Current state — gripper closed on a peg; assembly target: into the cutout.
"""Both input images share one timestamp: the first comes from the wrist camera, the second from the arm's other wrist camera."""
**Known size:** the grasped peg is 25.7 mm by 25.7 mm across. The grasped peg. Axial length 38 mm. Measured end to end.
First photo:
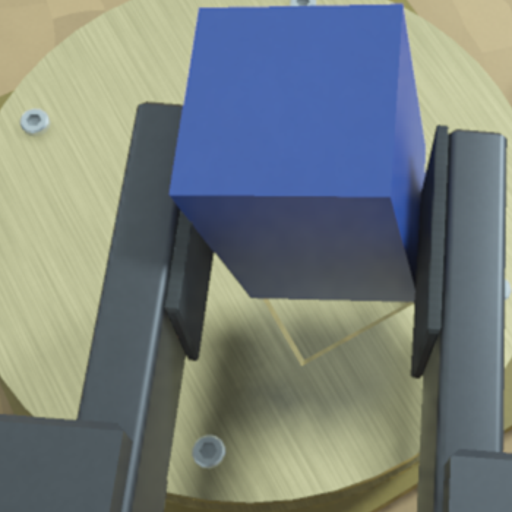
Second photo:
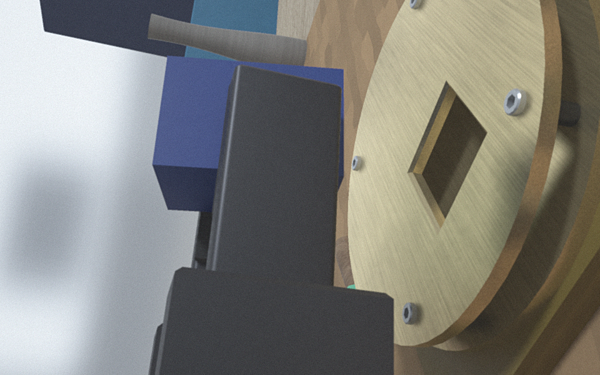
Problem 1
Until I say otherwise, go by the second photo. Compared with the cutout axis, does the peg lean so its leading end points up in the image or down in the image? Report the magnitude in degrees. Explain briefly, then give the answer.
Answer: Leading end at (335, 147)
30 mm back along its center line: (204, 139)
If it were straight, that would be at (205, 123)
The difference has a component of 16.0 px down in the image
At about 4.48 px/mm, that's 16.0 / 4.48 = 3.6 mm
Its rear end leans asin(3.6 / 30) = 7° that way, so its leading end points up in the image
Answer: 7° up
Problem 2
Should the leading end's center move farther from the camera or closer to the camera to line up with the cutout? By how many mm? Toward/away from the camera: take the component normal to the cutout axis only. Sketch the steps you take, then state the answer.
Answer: The second photo: leading end at (335, 147), cutout at (441, 155)
The first photo: leading end at (340, 222), cutout at (331, 264)
Let g be the gap along the axis, d the offset away from the second photo's camera, and s the offset downward in the second photo
s ≈ 3.0 mm
In the second photo it looks 23.9 mm out along the axis: 0.9 g + 0.44 d = 23.9
In the first photo it looks 1.0 mm across the axis (right is positive): -0.85 d - 0.52 s = 1.0
Solving: g = 28.0 mm, d = -3.0 mm
Answer: 3.0 mm farther
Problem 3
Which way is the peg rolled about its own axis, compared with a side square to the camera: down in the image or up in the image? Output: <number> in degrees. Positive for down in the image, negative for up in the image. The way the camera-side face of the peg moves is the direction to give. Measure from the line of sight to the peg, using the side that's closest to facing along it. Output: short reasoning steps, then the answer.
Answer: Across its leading end, its midline runs from (334, 199) to (335, 99)
Square to the camera, that would run from (331, 203) to (338, 91)
So it's rolled about 27° up in the image
Answer: -27
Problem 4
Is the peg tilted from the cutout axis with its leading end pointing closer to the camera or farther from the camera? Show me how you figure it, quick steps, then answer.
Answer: If it were straight, the peg would be seen about 74° from end-on
It's seen about 83° from end-on
Its rear end leans 83 - 74 = 9° farther from the camera, so its leading end points closer to the camera
Answer: closer
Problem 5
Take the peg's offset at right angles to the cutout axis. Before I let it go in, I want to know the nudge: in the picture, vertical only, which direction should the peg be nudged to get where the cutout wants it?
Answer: Up
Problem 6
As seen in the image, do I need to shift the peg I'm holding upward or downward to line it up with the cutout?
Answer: upward
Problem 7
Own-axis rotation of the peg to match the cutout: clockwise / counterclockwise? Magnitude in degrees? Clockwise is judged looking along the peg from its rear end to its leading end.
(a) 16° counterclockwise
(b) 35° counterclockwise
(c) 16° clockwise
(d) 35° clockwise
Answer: b
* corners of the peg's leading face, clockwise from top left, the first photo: (268, 148), (426, 148), (418, 302), (250, 298)
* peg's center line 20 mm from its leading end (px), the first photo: (316, 165)
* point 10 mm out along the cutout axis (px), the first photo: (332, 243)
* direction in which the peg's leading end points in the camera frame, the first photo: [0.12, 0.37, 0.92]
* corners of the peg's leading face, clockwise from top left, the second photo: (343, 69), (344, 176), (327, 218), (327, 125)
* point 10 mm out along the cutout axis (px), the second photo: (404, 148)
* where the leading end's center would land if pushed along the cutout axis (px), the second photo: (445, 168)
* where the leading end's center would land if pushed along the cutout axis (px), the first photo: (336, 285)
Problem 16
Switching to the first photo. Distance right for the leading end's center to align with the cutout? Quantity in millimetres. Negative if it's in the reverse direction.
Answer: -1.1
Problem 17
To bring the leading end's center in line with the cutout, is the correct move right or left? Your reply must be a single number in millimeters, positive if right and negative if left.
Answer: -1.1
